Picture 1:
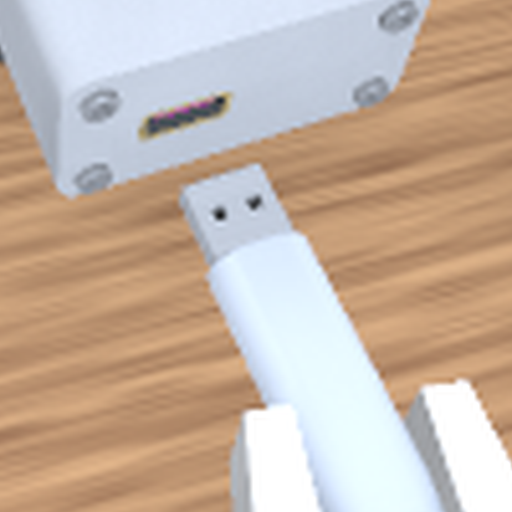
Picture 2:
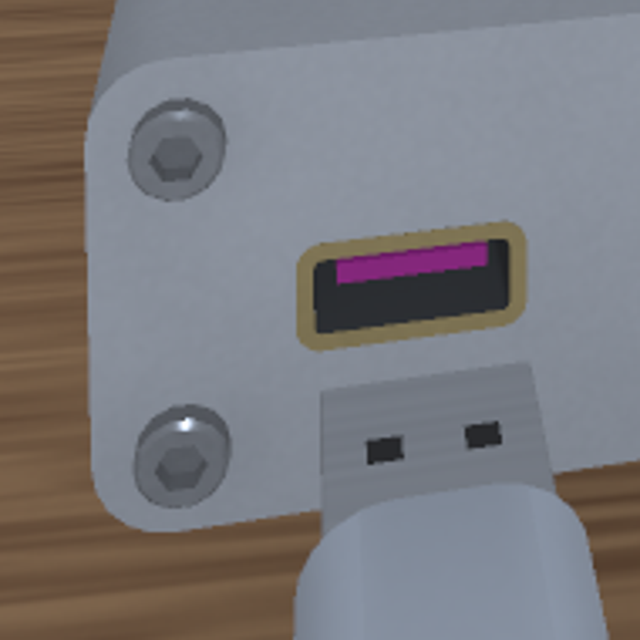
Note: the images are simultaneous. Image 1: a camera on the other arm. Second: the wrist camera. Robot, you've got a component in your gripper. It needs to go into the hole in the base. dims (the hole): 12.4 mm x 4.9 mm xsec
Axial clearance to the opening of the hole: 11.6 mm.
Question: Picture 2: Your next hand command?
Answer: It's lined up and straight, so guide it straight in.

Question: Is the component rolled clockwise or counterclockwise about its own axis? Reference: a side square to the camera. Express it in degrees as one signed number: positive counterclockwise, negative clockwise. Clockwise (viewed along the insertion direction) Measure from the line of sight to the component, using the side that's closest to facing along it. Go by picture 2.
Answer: -5
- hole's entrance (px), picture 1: (185, 116)
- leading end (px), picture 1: (218, 181)
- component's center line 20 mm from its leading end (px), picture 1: (280, 307)
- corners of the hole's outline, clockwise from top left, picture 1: (147, 118), (226, 95), (222, 113), (145, 136)
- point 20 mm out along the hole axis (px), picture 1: (243, 232)
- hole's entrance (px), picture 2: (413, 285)
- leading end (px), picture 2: (426, 409)
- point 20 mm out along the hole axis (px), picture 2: (436, 520)
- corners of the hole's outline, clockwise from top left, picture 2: (313, 261), (509, 236), (509, 309), (314, 335)
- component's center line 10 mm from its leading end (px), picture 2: (440, 542)
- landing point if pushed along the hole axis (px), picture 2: (414, 284)
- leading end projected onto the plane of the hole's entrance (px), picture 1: (185, 115)
